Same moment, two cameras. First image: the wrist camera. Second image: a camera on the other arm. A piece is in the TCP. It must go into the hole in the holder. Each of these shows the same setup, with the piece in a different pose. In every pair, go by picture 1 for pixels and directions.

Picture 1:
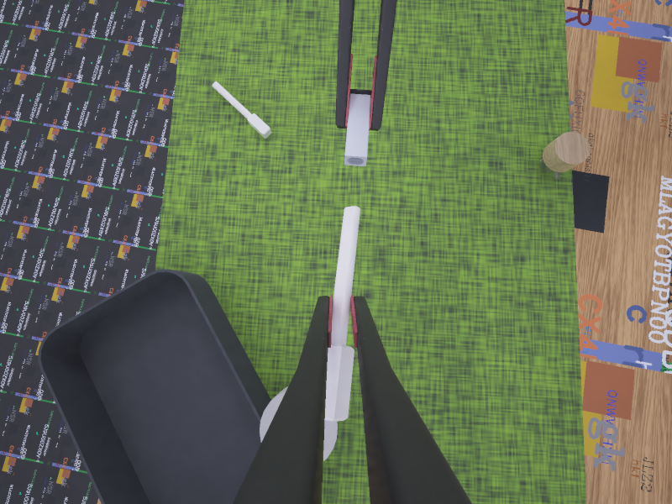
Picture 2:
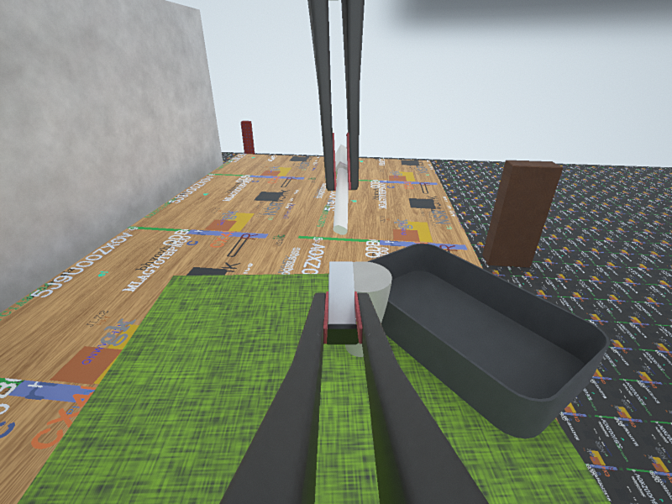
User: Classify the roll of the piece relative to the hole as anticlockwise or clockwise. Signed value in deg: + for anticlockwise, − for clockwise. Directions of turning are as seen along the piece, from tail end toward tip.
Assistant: +29

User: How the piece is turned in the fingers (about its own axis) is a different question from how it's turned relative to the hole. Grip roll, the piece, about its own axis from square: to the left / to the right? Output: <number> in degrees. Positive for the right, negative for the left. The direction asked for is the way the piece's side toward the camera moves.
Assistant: -29

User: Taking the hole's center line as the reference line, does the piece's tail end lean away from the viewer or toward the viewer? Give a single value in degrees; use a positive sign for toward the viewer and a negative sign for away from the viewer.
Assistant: +2

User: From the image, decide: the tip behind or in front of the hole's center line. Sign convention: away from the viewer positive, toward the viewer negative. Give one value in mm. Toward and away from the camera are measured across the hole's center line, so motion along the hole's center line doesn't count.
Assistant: -2
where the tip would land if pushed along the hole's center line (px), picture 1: (356, 158)
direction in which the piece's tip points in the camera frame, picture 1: [0.12, -0.93, 0.34]

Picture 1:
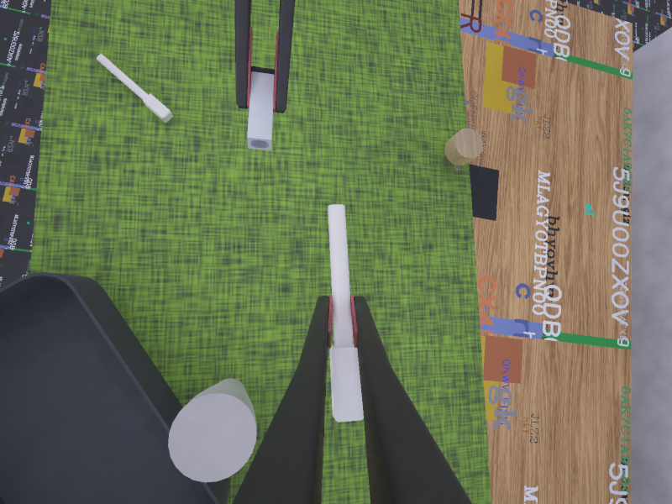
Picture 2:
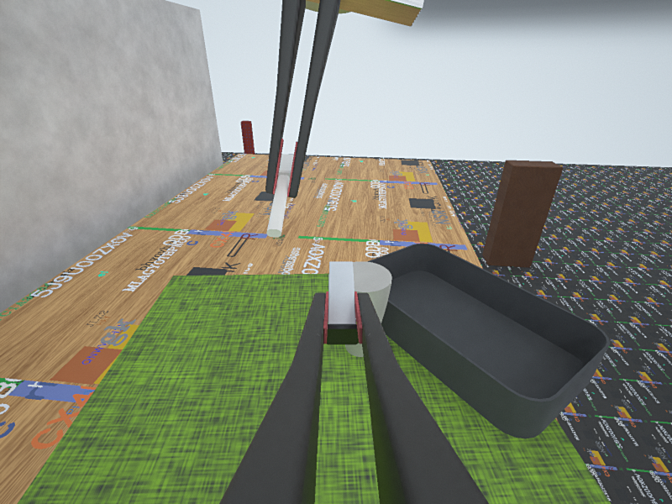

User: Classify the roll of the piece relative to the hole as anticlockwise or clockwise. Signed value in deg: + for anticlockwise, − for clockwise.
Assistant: +6

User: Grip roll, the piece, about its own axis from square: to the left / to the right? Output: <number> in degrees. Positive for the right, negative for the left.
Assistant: +6

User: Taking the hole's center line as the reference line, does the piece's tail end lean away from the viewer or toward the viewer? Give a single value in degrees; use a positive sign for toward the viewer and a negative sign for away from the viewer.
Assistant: 0

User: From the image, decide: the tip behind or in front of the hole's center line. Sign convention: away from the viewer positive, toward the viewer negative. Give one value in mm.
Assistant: +4
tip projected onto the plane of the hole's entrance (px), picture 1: (335, 152)
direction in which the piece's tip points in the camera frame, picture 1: [-0.05, -0.95, 0.29]

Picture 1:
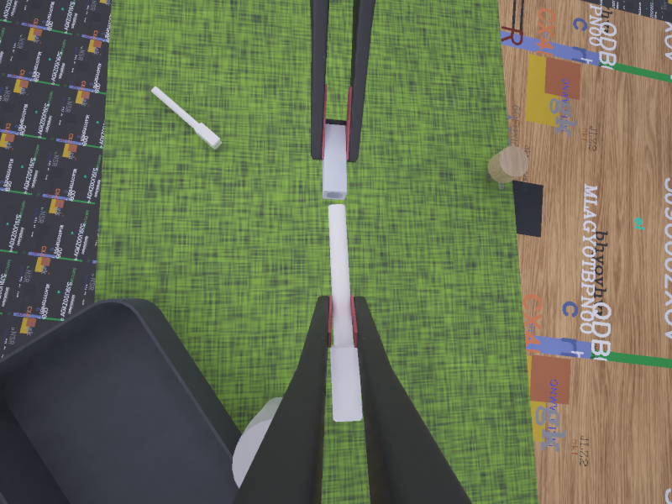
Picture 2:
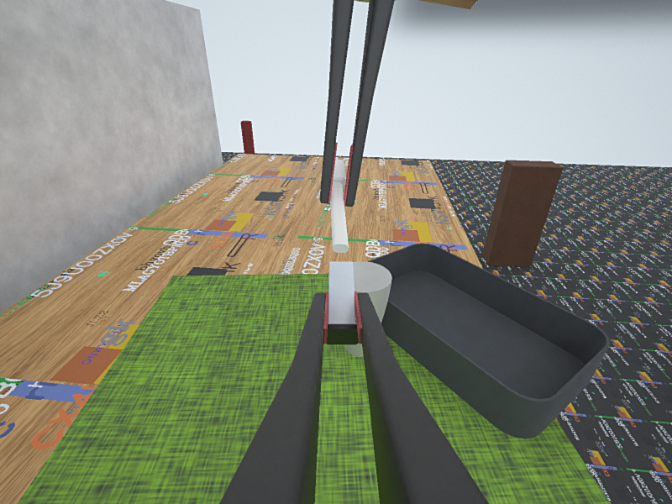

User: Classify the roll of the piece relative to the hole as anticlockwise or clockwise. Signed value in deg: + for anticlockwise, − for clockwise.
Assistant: +8

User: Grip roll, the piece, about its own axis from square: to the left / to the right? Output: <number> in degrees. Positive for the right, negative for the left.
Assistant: 0

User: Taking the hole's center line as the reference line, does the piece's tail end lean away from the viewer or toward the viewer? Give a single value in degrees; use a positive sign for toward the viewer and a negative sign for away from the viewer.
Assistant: 0

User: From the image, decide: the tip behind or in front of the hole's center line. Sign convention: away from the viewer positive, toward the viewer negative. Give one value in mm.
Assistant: -5
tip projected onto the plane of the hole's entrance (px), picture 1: (336, 190)
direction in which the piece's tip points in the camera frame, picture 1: [-0.05, -0.96, 0.29]

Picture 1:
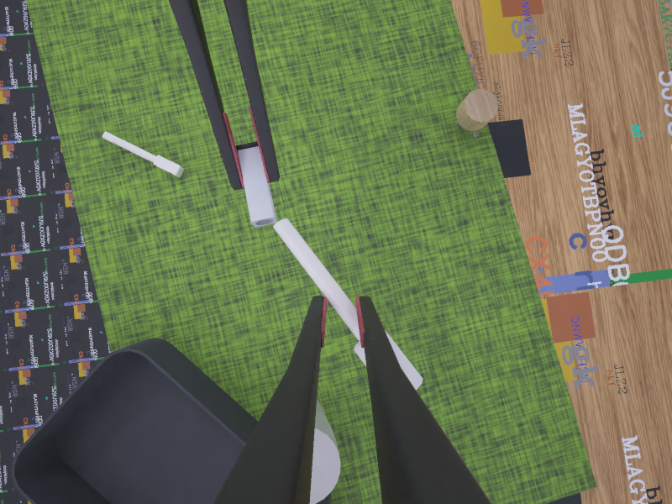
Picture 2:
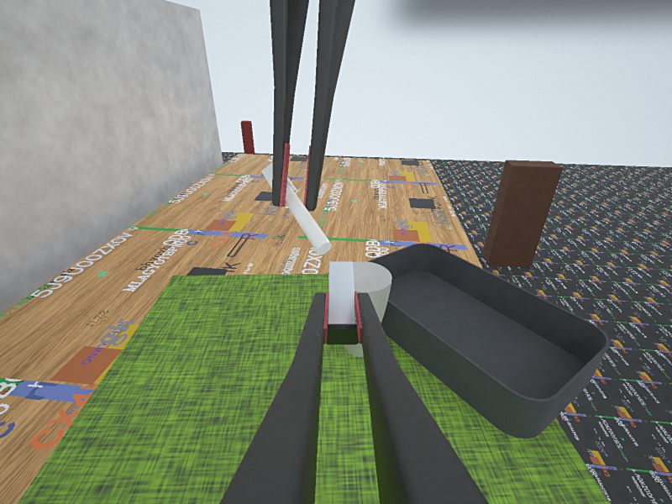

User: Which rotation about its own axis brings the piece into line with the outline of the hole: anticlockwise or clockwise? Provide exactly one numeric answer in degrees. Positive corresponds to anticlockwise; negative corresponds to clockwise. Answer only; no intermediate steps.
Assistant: +30

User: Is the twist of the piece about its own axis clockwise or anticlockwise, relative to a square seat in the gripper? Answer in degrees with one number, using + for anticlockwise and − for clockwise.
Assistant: -31

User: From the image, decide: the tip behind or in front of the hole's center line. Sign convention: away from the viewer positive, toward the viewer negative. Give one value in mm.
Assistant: -8
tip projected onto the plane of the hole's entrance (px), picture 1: (278, 212)
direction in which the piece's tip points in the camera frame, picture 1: [-0.61, -0.78, 0.17]

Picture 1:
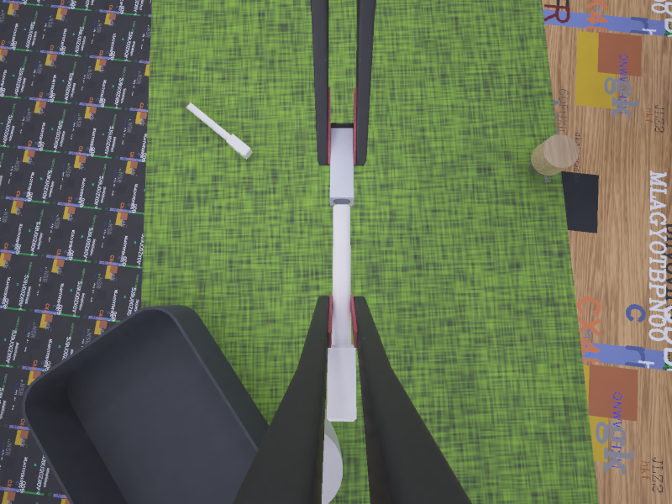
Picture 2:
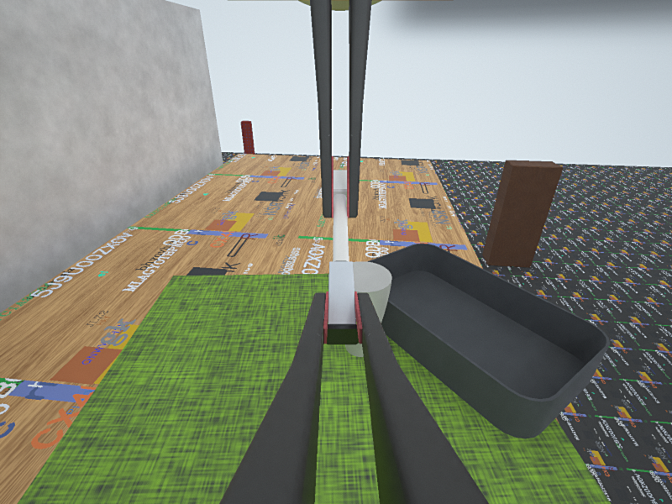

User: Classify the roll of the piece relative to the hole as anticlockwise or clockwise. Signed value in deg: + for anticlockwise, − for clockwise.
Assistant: 0

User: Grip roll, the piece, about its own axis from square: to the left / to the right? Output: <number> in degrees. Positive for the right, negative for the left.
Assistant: 0

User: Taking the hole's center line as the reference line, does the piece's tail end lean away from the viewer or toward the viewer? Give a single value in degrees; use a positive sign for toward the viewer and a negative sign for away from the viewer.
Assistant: 0

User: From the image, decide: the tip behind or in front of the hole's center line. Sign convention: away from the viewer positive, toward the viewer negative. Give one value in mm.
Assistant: 0
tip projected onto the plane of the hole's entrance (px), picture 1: (341, 201)
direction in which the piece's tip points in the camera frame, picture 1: [0.01, -0.95, 0.30]
